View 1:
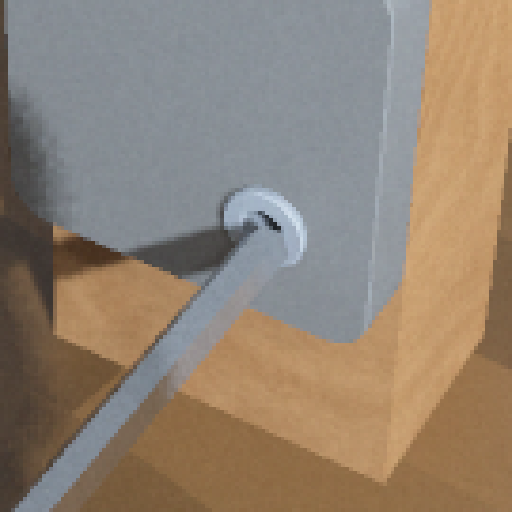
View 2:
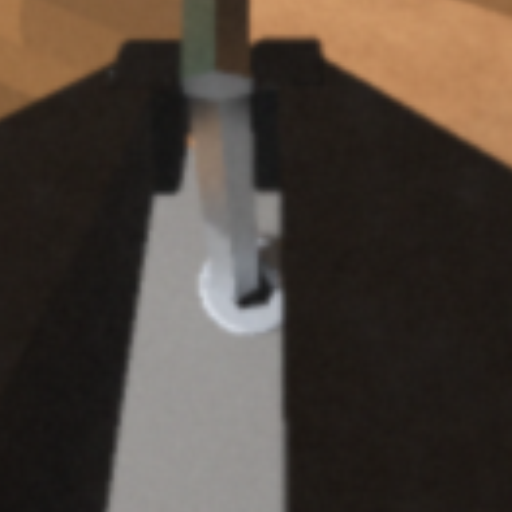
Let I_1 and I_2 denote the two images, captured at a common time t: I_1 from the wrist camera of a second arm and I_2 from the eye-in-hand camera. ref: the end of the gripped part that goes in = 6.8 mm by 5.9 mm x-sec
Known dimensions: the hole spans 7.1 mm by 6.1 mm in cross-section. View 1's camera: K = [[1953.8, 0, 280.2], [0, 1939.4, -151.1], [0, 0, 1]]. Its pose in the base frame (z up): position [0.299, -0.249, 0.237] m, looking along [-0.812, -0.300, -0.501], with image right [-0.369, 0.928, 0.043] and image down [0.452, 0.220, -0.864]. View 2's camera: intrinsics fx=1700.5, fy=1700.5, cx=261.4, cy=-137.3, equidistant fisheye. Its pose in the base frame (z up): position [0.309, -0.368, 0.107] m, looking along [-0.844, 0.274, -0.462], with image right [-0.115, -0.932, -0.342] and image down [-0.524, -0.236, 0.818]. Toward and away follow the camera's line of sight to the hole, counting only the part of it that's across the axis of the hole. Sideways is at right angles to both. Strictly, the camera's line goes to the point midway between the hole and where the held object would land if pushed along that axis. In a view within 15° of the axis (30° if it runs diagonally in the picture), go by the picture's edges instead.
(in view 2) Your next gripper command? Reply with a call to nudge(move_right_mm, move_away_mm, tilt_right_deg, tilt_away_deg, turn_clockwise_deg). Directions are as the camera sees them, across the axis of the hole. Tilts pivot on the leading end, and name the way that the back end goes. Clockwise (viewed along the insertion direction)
nudge(2.1, -0.7, 1, 0, 21)
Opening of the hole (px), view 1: (261, 231)
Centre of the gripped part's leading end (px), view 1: (269, 242)
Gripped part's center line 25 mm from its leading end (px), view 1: (176, 352)
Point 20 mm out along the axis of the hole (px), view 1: (186, 316)
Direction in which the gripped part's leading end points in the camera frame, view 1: [0.48, -0.41, 0.78]
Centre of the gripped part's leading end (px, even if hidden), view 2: (235, 275)
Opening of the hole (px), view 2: (251, 283)
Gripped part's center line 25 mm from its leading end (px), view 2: (230, 218)
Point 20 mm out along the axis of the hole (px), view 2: (251, 239)
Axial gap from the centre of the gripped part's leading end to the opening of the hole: 0.0015 m
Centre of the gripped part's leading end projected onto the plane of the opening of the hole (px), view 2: (235, 278)
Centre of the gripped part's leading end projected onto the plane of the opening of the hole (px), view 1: (275, 236)
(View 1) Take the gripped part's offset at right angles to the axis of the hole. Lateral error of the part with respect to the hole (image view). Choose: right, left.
Right
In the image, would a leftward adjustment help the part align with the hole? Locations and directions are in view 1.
Yes
